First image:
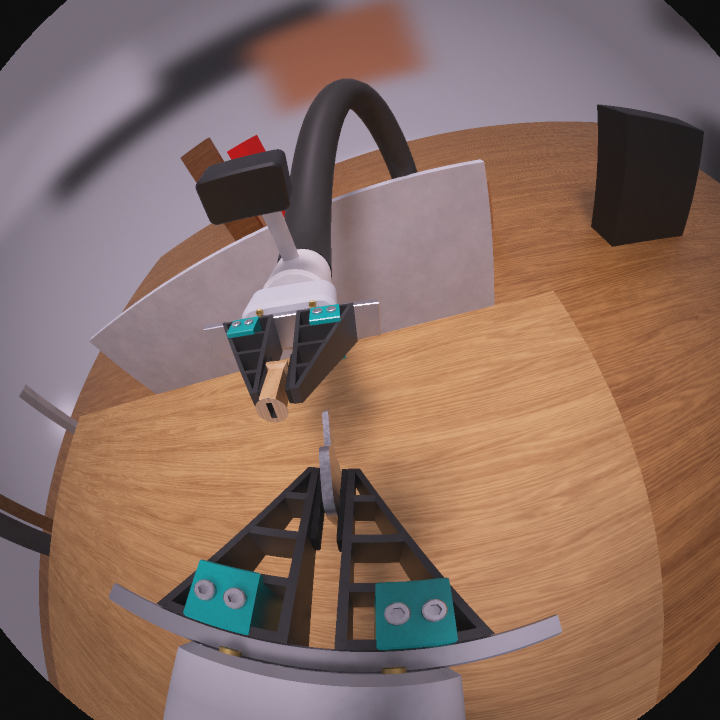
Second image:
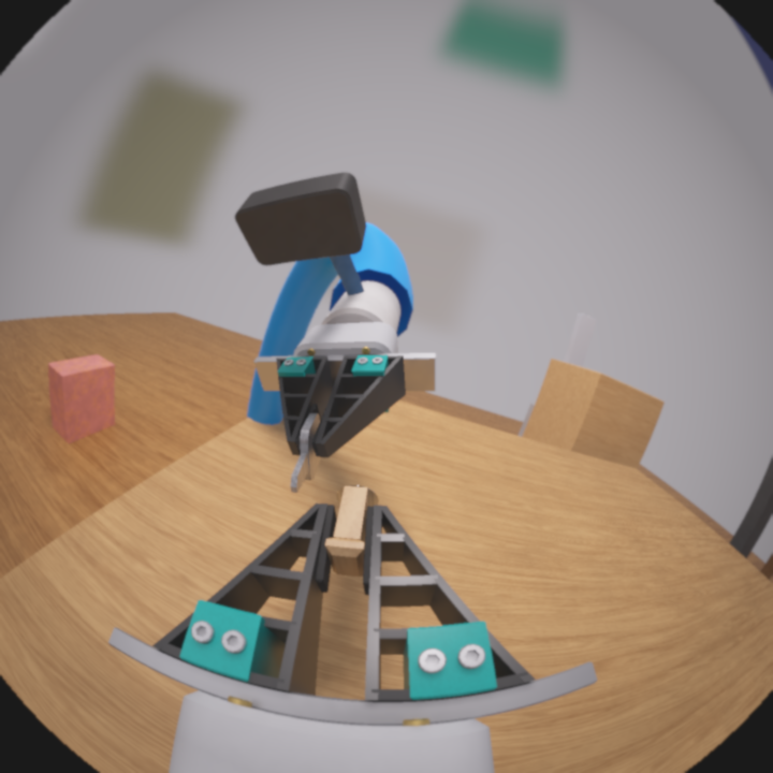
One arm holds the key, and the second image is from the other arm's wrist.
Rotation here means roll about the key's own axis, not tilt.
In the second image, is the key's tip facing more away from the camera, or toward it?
toward
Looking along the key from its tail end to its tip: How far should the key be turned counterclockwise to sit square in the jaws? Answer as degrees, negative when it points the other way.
-5
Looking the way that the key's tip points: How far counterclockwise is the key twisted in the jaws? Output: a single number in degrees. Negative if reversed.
5
